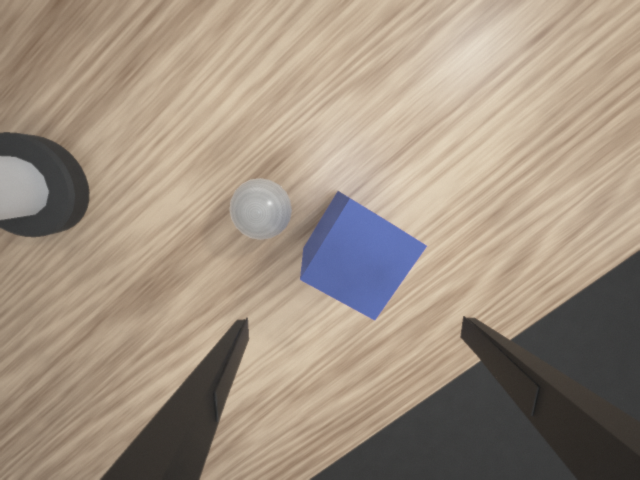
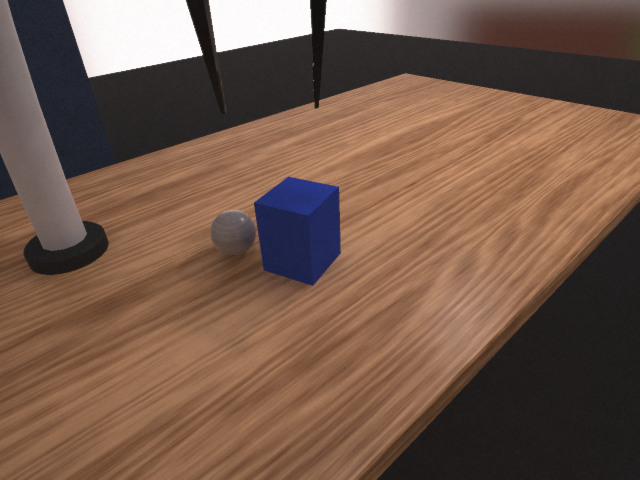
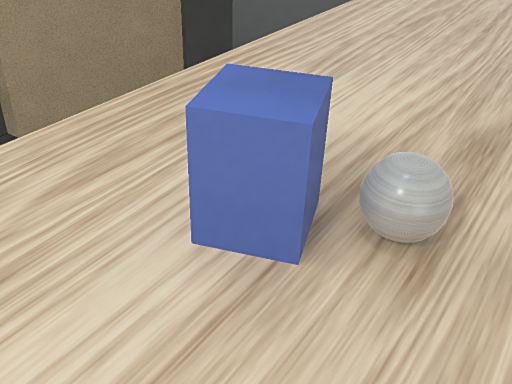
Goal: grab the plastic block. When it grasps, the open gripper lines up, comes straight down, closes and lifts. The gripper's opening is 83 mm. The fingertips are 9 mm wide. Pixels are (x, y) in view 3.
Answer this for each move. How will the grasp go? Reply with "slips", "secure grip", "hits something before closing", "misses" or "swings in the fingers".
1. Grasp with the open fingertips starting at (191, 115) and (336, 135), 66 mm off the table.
secure grip
